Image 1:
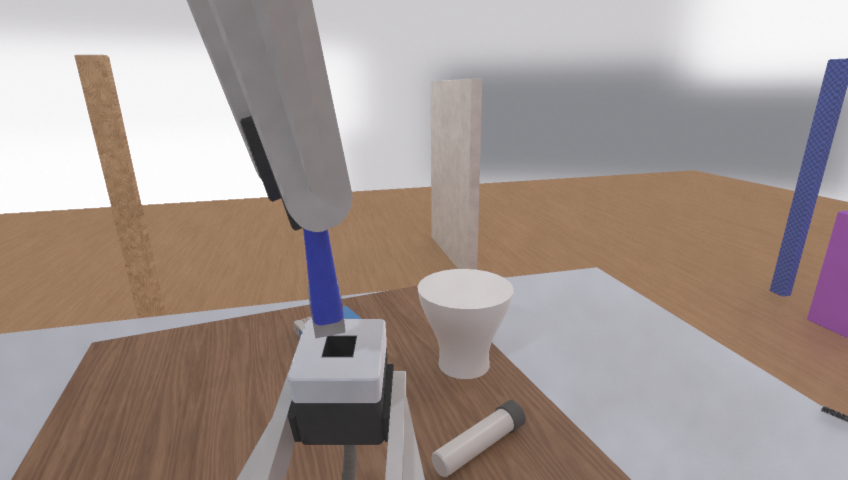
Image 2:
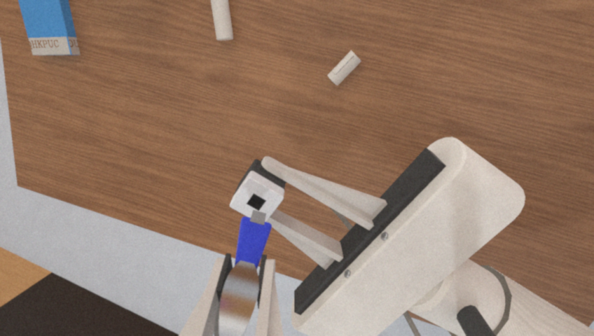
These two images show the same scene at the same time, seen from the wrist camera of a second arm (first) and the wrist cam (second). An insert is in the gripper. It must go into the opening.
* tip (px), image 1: (329, 326)
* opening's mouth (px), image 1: (339, 346)
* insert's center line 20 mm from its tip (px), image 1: (318, 251)
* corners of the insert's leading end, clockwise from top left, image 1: (313, 319), (341, 314), (345, 333), (315, 339)
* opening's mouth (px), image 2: (256, 202)
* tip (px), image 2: (258, 216)
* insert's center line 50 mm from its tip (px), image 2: (237, 299)
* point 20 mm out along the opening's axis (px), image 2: (249, 225)
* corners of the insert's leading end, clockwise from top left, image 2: (253, 209), (266, 213), (263, 223), (249, 220)
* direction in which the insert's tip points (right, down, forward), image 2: [0.03, -0.42, 0.91]
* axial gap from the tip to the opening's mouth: 9.2 mm
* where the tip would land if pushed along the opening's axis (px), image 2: (260, 206)
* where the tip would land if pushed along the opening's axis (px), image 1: (333, 355)
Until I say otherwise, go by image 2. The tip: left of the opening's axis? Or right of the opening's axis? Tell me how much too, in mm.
right, 2.7 mm
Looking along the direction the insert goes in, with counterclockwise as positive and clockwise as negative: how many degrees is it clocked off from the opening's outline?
16°
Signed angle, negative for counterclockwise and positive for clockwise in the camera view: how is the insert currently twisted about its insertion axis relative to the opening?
-16°
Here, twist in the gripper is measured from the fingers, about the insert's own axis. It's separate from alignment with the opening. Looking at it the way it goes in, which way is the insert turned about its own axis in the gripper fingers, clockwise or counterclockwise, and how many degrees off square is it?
16° clockwise
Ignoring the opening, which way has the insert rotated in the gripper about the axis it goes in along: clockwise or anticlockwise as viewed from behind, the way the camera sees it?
clockwise
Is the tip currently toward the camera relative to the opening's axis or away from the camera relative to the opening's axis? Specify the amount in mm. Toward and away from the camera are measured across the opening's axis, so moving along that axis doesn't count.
away, 2.0 mm
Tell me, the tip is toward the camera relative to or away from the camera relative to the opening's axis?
away
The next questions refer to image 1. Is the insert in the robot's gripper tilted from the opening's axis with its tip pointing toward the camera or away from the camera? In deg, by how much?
0 degrees
